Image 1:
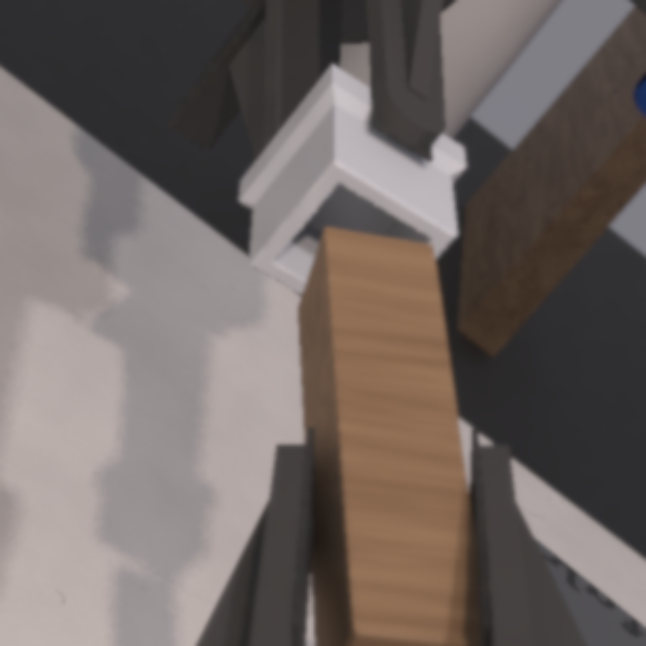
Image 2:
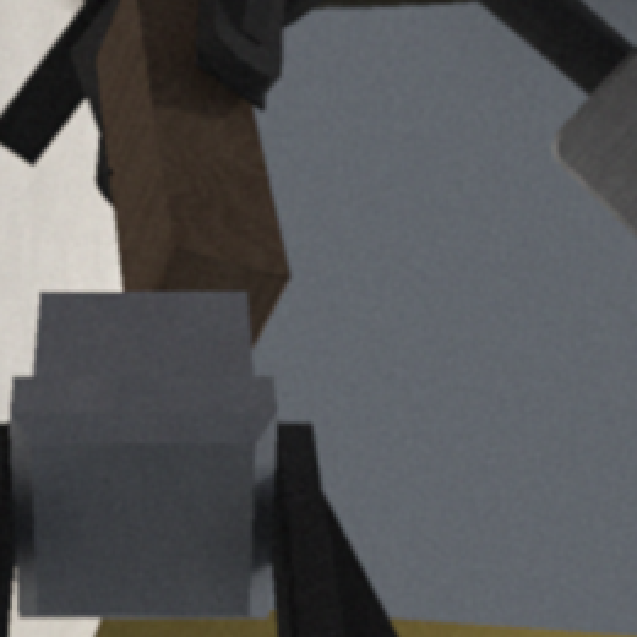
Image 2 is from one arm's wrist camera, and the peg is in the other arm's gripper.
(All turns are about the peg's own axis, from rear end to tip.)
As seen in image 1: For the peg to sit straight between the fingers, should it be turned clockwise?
no
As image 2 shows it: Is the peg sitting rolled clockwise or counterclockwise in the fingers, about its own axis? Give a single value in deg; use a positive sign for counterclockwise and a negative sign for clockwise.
16
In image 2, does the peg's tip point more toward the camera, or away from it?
toward
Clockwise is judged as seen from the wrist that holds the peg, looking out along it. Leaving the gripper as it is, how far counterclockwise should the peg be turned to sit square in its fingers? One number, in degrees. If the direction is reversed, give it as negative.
16
